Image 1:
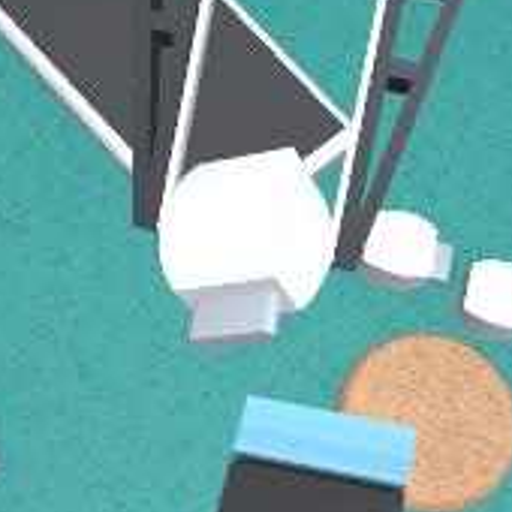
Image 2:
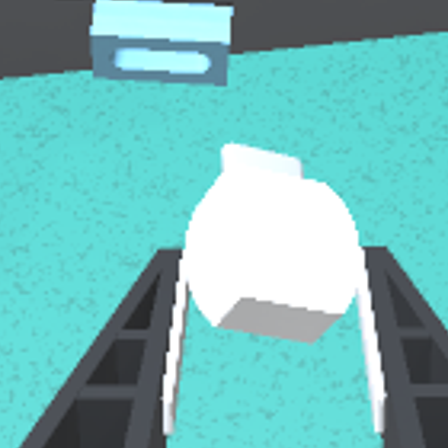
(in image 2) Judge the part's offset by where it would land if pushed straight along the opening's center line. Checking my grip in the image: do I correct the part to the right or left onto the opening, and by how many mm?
Left, 15 mm
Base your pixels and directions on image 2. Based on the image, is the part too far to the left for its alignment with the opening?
No
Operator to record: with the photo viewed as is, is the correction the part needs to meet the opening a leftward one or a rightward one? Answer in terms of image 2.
Leftward
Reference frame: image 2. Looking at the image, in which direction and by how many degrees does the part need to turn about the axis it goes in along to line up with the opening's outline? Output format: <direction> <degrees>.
counterclockwise 22.7
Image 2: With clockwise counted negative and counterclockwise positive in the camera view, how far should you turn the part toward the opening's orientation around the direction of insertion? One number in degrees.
+22.7°
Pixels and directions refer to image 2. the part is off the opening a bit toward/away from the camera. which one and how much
away, 5 mm
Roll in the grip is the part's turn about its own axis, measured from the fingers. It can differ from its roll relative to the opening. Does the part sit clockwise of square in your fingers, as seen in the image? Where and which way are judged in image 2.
Yes
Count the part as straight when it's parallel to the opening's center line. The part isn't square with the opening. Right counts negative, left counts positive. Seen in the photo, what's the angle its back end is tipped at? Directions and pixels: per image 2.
-6.1°
